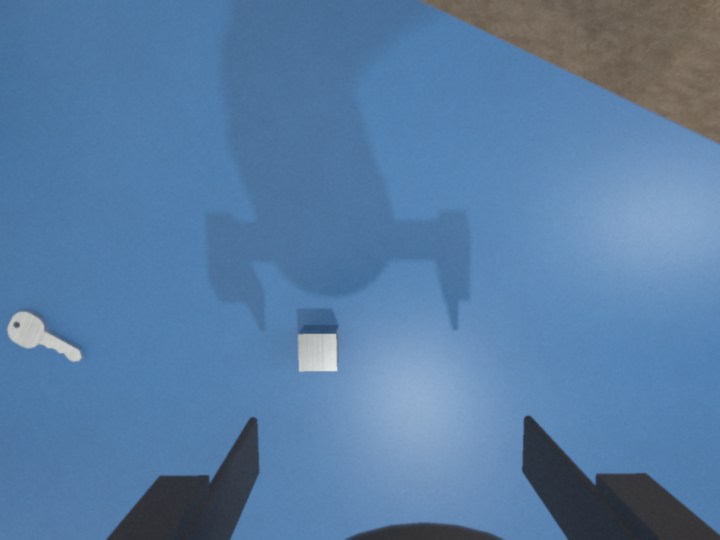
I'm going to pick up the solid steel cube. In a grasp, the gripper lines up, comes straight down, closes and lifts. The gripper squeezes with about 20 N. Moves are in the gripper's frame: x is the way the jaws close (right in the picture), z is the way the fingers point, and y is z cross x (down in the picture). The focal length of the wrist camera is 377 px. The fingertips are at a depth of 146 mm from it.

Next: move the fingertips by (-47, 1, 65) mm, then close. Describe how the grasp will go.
A finger catches its edge, and pushes it aside.

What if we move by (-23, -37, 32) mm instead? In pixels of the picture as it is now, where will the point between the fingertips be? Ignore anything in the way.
(335, 330)

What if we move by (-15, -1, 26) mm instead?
(353, 410)

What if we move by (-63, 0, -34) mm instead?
(187, 509)

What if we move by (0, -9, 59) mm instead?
(382, 367)
